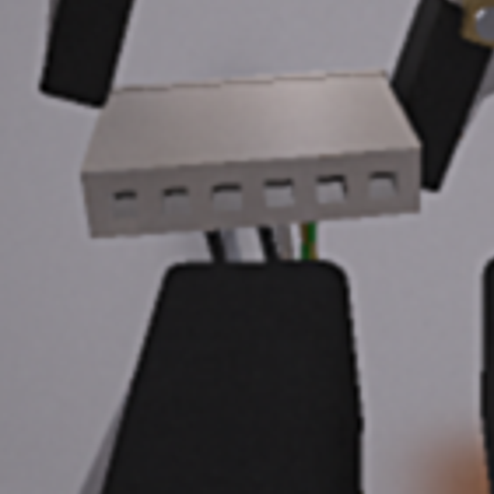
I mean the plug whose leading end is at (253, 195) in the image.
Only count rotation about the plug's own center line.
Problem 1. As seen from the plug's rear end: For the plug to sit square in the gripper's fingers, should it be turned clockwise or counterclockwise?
counterclockwise
